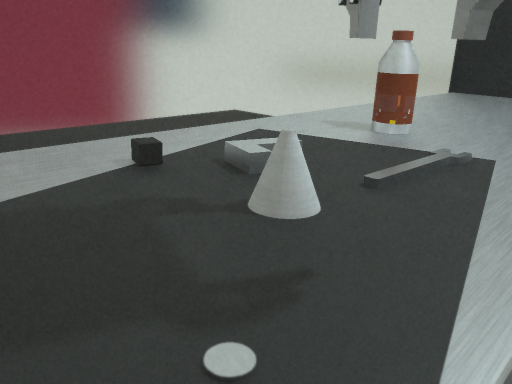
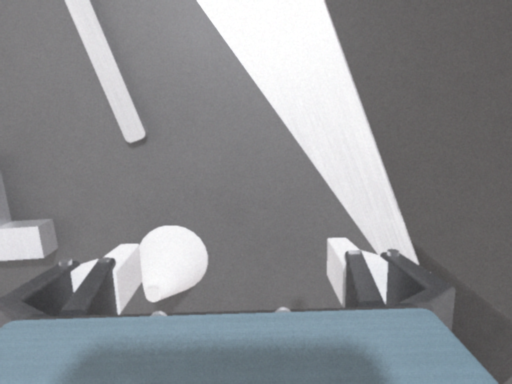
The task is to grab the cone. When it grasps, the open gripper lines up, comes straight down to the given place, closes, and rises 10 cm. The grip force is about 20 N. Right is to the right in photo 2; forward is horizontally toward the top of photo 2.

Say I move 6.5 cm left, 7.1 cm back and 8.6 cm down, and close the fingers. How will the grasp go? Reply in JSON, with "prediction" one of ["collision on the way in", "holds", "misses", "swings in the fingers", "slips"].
{"prediction": "slips"}

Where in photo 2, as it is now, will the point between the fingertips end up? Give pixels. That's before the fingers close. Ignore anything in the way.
[151, 305]
